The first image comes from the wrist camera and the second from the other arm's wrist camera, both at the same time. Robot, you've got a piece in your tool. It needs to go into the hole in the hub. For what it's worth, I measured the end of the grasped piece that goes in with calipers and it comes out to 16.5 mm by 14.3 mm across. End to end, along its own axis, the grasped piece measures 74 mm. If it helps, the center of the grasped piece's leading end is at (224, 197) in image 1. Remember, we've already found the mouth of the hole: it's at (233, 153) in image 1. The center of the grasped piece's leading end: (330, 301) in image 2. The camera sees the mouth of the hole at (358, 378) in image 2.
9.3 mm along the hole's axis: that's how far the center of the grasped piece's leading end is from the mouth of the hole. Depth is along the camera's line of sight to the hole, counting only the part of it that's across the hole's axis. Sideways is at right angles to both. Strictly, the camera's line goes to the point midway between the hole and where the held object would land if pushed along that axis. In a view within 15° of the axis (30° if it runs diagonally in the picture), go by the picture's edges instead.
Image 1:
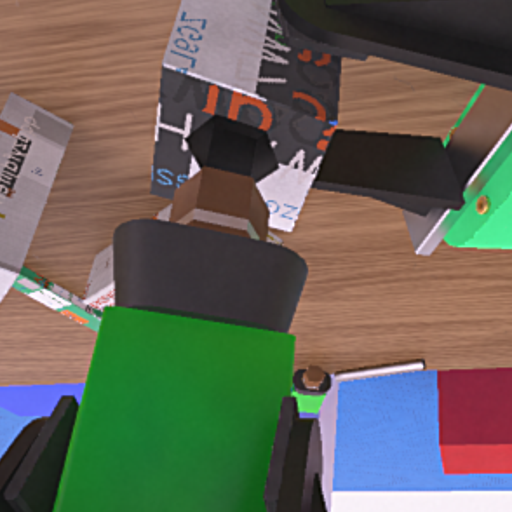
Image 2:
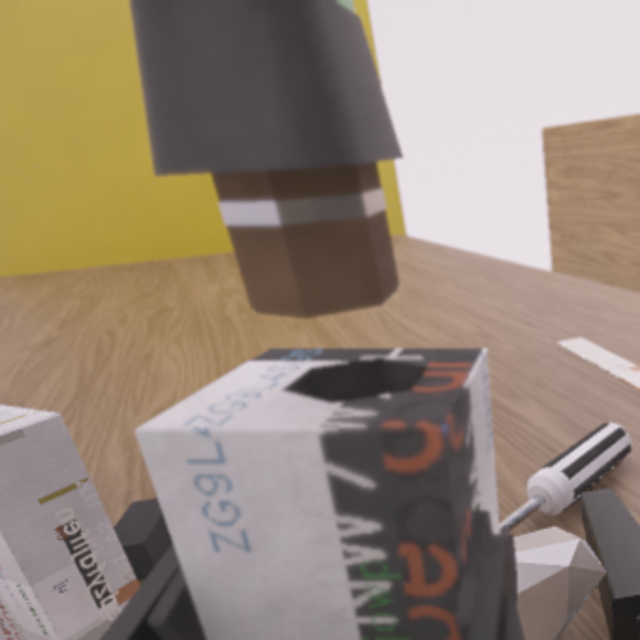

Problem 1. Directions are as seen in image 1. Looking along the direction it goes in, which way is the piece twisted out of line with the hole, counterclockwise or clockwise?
It's twisted 3° counterclockwise out of line.
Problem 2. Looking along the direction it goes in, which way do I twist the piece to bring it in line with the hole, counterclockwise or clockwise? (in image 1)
Twist it 3° clockwise.
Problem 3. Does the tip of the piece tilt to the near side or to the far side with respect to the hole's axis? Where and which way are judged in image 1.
near side
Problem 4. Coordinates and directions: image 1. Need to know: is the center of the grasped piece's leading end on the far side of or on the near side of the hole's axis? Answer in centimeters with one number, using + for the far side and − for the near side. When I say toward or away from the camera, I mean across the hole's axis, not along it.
+0.2
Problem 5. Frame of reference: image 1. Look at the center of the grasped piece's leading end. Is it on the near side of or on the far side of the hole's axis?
far side
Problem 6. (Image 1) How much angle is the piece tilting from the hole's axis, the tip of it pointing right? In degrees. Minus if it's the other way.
-1
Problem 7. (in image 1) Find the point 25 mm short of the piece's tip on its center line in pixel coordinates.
(204, 320)
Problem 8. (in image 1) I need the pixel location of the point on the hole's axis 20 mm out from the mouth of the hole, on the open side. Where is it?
(217, 238)
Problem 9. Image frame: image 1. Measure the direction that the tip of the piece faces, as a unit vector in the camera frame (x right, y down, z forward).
[0.01, -0.90, 0.44]
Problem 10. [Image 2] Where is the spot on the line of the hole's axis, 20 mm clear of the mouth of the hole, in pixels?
(329, 201)
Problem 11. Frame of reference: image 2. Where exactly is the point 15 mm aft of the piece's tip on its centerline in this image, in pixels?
(296, 157)
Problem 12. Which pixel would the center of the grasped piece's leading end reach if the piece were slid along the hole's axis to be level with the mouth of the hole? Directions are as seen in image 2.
(344, 378)
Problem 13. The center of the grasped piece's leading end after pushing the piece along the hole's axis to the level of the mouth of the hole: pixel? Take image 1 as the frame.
(231, 160)
